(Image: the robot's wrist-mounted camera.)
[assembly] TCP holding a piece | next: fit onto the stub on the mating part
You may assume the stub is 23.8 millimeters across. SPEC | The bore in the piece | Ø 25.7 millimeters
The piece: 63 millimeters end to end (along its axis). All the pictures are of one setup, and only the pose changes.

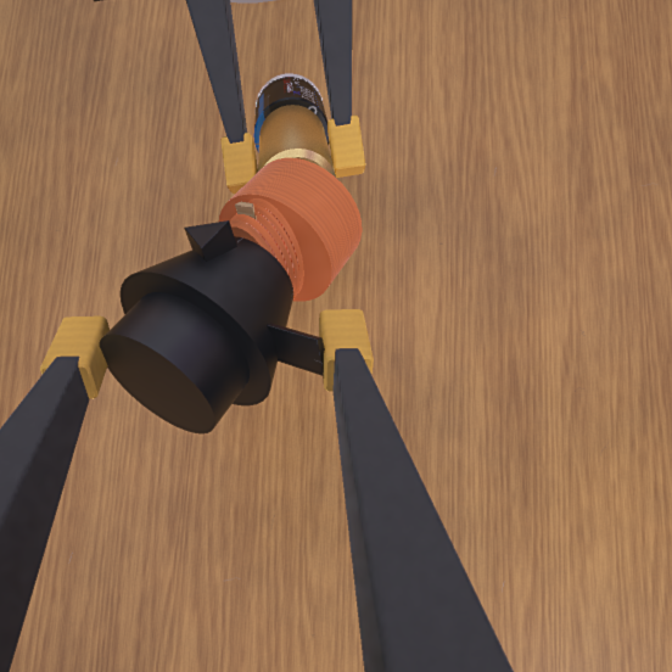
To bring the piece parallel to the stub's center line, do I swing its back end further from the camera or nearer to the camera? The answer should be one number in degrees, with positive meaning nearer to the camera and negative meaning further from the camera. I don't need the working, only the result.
10
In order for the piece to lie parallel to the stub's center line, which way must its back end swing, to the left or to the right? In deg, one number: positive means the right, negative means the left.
33
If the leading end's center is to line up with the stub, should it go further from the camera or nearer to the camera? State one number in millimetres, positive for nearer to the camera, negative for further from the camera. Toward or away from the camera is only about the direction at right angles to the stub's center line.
-1.1
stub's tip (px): [297, 190]

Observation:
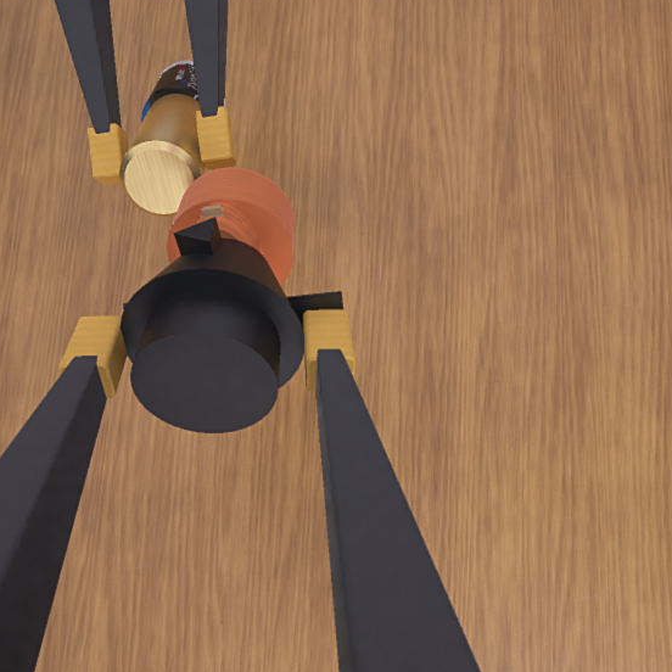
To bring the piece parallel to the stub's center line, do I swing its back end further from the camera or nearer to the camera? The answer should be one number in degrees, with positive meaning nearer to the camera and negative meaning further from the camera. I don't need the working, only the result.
3
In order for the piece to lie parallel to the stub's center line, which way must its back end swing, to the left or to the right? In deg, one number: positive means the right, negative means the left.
2
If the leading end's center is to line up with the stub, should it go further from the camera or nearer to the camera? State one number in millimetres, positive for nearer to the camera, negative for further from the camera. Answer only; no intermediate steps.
0.2
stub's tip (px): [159, 183]

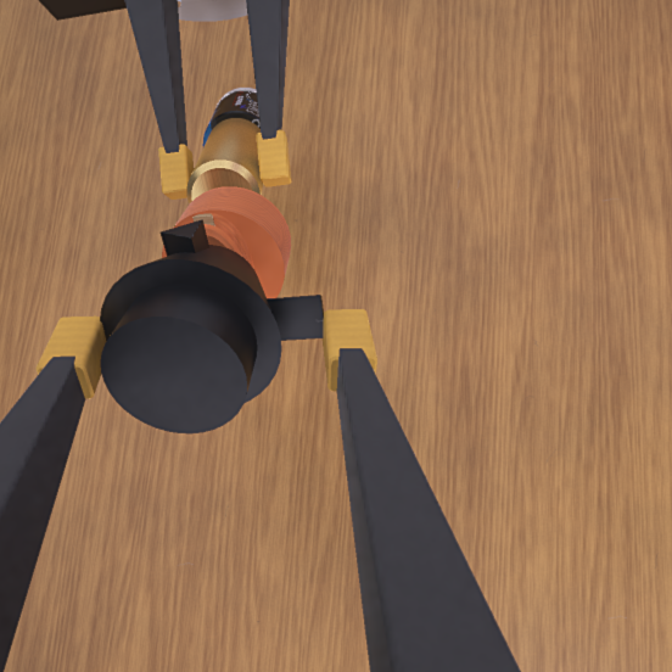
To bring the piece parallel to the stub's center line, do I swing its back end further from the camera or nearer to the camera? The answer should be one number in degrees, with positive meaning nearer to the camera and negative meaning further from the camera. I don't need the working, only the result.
-2
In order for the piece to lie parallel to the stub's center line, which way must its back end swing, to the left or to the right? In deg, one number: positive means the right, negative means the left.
5
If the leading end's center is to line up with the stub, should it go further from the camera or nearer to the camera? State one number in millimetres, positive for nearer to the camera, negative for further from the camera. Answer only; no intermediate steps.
1.5
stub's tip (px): [222, 198]

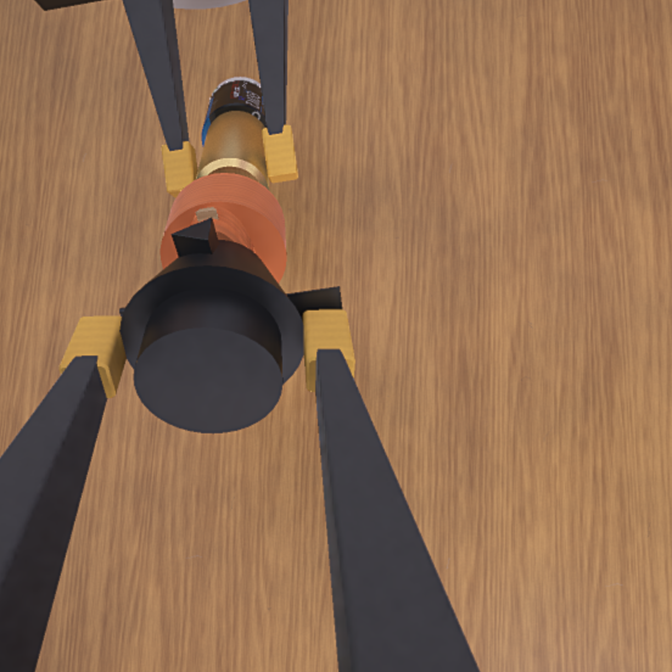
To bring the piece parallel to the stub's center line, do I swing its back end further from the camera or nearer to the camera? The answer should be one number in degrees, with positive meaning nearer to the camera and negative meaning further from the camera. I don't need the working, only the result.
0
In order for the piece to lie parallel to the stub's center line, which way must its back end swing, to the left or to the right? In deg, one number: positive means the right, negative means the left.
0
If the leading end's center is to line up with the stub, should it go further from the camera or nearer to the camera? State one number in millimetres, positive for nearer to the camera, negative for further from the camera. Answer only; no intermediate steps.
0.0
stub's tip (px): [231, 196]

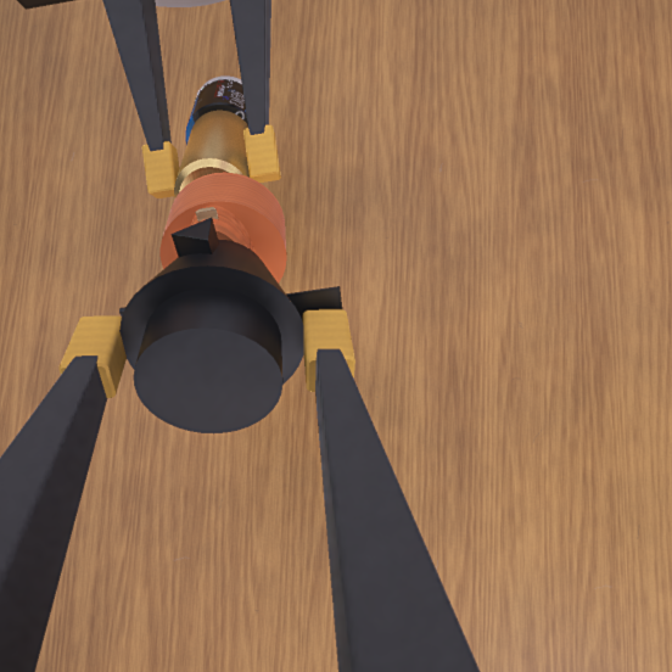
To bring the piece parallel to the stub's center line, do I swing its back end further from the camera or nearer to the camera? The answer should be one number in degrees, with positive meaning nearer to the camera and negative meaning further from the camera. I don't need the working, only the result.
0
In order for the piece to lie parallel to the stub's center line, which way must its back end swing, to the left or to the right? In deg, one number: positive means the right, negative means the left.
0
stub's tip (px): [212, 197]

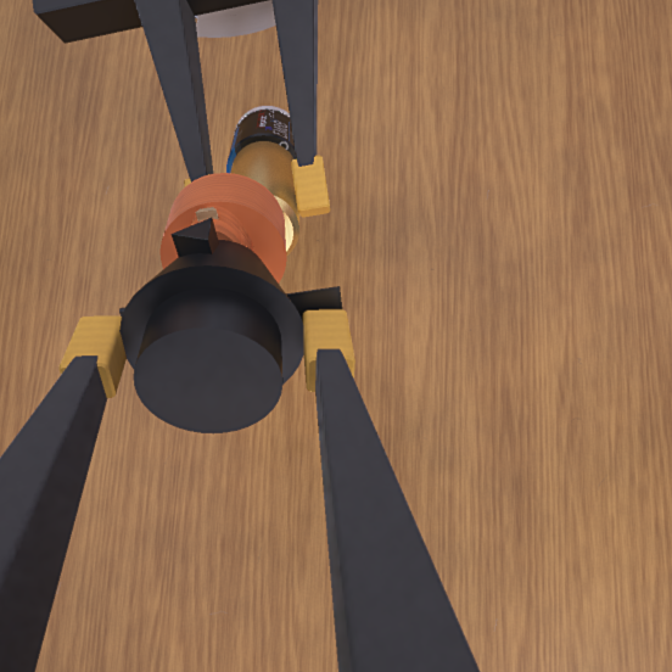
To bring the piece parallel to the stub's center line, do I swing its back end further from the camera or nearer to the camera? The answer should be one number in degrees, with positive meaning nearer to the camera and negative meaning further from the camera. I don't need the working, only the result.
2
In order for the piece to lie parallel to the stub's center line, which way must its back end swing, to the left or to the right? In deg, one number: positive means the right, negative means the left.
-2
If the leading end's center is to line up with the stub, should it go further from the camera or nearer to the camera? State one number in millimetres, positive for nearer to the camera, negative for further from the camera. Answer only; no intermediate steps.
-1.1
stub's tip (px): [258, 233]
